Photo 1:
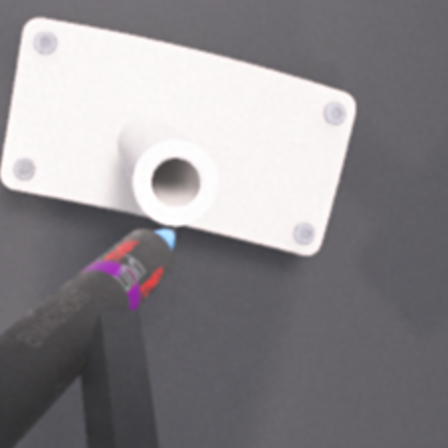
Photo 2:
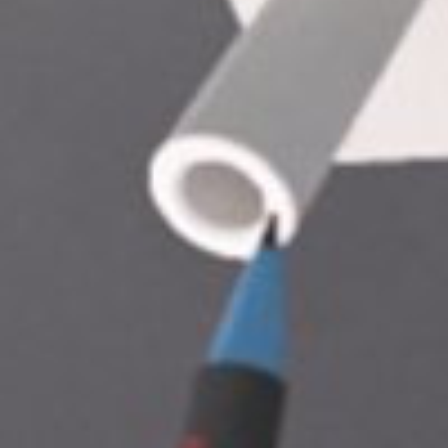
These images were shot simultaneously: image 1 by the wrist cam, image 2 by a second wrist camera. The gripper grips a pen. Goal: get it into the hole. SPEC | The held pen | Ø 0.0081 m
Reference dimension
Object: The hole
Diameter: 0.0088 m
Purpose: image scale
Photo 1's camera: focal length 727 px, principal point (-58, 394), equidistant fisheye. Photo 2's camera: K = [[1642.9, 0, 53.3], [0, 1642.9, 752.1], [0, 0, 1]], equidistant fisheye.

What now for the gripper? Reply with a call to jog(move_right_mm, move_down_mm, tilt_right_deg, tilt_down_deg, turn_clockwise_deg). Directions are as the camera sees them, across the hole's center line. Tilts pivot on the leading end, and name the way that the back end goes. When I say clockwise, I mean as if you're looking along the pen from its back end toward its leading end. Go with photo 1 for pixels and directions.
jog(0.4, -7.5, 20, -1, 0)
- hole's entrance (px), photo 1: (176, 183)
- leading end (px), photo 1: (173, 231)
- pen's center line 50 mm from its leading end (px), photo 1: (65, 333)
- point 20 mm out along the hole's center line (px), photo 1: (195, 208)
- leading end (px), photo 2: (275, 212)
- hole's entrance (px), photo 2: (221, 200)
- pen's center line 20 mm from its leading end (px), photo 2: (236, 410)
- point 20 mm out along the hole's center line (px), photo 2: (133, 341)
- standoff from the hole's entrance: 3.3 mm
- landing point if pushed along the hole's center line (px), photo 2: (288, 190)
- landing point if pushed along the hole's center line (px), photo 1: (170, 226)
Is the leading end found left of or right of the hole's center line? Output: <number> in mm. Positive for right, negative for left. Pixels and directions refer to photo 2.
4.8
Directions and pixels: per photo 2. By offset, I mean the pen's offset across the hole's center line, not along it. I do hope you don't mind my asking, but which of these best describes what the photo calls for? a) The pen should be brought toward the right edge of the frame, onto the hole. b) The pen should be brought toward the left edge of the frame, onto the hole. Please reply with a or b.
b
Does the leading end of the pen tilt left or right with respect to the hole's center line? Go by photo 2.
left
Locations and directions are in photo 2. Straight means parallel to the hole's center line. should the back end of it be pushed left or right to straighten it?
left
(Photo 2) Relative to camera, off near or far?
Near
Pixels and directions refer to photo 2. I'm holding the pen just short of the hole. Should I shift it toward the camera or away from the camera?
I should shift it away from the camera.
